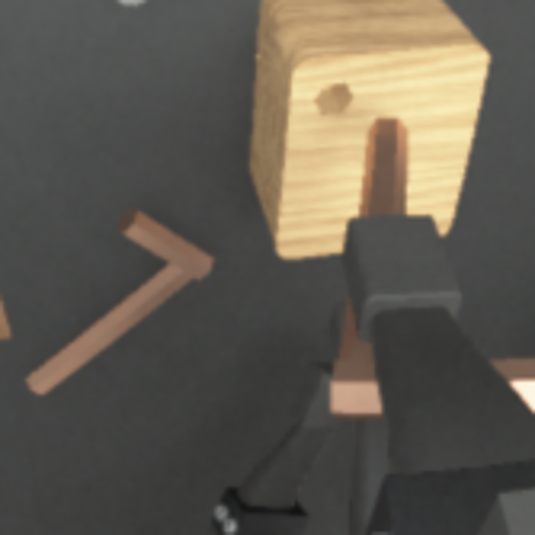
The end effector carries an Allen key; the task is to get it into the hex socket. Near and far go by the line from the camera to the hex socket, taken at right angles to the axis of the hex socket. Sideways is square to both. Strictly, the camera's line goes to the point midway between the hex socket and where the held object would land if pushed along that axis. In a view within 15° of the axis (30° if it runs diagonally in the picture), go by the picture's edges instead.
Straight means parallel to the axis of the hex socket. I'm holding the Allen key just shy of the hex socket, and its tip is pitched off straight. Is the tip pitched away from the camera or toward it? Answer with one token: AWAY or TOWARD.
AWAY
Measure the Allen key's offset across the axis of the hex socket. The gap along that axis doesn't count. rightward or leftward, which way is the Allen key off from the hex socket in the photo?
rightward
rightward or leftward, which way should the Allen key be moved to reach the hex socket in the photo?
leftward
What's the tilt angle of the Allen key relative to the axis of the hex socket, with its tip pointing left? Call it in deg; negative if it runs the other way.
-16.2
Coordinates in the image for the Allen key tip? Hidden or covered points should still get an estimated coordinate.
(388, 131)
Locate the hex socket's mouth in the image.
(334, 98)
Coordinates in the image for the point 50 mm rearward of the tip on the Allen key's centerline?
(378, 267)
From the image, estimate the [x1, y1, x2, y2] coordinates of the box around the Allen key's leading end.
[371, 117, 404, 144]
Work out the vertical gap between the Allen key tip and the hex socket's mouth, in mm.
17 mm
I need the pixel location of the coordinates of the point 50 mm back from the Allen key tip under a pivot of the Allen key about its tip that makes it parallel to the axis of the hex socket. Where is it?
(473, 282)
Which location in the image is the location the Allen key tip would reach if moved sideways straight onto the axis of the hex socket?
(354, 138)
